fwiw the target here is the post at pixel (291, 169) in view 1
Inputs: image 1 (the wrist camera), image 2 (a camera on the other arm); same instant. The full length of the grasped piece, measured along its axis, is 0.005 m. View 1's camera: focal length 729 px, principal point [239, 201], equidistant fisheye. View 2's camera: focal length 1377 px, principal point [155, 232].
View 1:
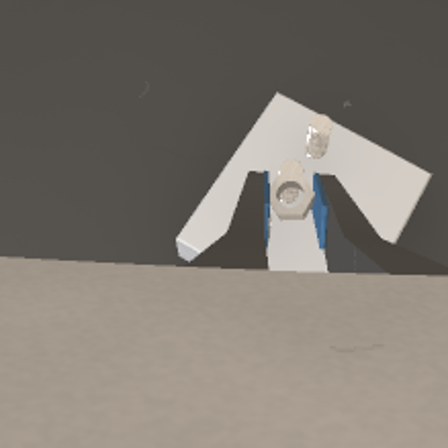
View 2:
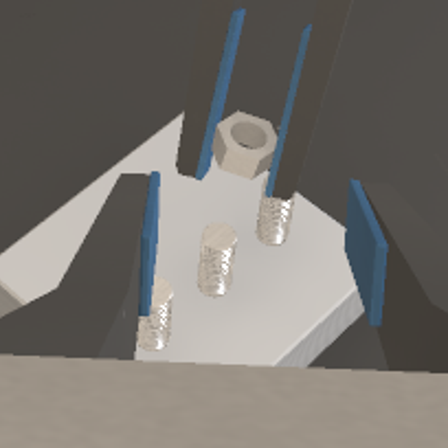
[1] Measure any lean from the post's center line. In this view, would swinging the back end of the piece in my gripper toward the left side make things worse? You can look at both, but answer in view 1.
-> Yes
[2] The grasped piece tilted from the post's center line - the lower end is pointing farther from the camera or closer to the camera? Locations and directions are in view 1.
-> farther
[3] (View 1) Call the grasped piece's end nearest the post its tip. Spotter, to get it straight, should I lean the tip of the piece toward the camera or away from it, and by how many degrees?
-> Toward the camera, 10°
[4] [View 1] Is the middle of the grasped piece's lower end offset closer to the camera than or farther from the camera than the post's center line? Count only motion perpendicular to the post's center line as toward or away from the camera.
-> closer
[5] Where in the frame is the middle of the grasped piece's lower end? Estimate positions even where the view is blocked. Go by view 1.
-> [292, 200]
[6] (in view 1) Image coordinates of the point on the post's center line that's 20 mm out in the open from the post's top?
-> [298, 130]
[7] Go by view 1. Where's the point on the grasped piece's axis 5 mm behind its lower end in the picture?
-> [290, 194]
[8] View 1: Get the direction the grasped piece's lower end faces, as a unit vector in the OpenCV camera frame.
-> [0.16, 0.27, 0.95]
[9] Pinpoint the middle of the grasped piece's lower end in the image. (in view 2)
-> [240, 156]
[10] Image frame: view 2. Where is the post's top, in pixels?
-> [219, 235]
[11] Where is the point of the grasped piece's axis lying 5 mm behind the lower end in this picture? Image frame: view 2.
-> [248, 135]
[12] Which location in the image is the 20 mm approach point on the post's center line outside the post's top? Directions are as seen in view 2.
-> [228, 160]
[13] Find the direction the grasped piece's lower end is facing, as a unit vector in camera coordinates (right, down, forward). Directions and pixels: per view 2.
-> [-0.23, 0.64, 0.73]
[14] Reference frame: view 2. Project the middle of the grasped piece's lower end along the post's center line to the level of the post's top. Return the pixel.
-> [237, 183]
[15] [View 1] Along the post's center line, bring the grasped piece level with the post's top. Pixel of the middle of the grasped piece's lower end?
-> [289, 212]
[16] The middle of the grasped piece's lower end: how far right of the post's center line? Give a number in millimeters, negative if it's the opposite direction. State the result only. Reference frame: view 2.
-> 1.9
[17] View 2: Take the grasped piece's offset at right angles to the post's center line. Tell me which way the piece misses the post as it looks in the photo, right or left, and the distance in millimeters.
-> Right, 1.9 millimeters
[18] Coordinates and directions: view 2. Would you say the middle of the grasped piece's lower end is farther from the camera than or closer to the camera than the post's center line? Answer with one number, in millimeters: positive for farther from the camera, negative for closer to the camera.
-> 11.3
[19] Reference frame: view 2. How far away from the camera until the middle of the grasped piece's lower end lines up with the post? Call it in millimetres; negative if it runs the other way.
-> -11.3
